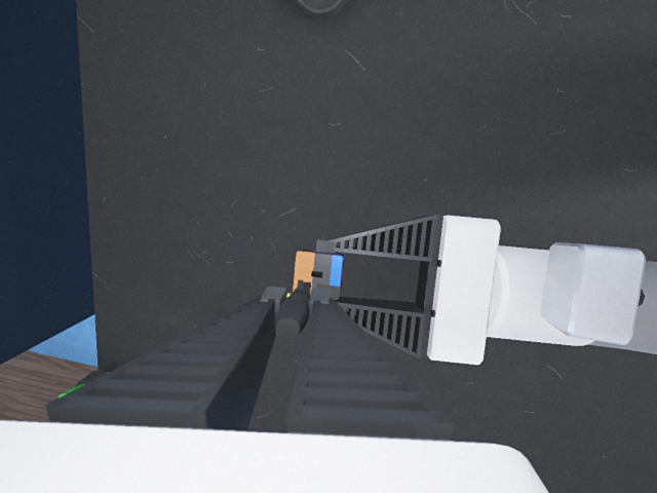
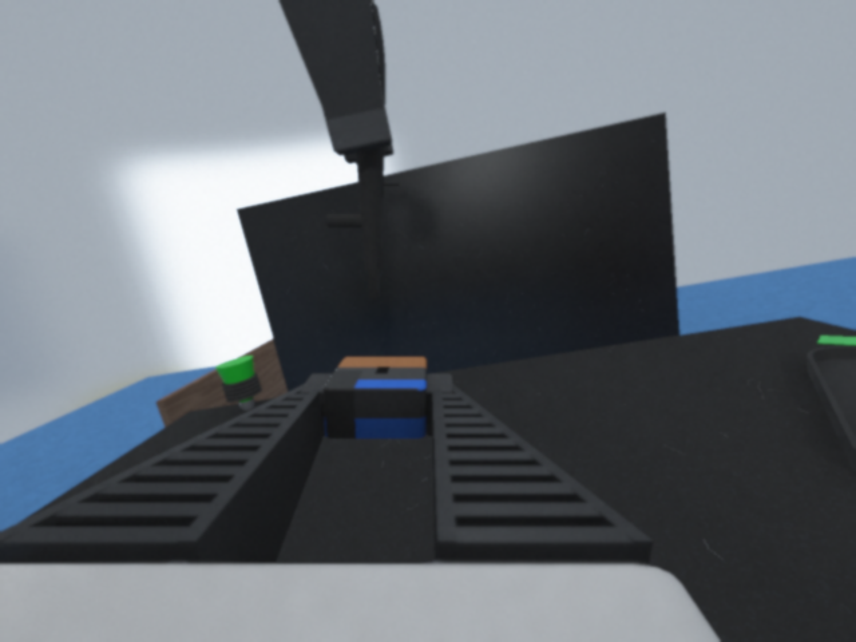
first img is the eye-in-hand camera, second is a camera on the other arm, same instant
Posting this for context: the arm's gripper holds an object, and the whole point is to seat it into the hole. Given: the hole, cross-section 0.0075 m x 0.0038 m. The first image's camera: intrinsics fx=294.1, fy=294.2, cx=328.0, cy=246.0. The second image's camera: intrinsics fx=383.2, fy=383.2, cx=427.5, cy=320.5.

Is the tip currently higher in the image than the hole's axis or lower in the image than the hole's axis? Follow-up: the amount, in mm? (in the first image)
2.2 mm lower
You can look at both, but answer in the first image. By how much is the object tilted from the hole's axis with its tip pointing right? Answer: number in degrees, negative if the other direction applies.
-7
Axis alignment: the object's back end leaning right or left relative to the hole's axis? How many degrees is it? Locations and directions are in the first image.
7° right
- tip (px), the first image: (305, 284)
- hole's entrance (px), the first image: (316, 274)
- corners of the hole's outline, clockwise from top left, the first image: (311, 271), (322, 272), (322, 277), (311, 276)
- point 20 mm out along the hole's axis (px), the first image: (312, 279)
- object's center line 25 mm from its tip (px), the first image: (301, 293)
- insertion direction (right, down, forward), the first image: [0.11, -0.06, 0.99]
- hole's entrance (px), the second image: (382, 370)
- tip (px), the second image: (374, 296)
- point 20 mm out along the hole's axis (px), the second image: (381, 311)
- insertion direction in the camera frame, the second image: [0.00, 0.98, 0.19]
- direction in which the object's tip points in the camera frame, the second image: [-0.01, 0.95, 0.31]
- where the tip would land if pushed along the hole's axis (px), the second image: (376, 367)
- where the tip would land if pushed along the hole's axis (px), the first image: (312, 277)
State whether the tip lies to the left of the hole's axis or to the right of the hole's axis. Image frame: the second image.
left
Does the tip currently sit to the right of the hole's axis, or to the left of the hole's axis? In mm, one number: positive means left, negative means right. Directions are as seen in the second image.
2.1
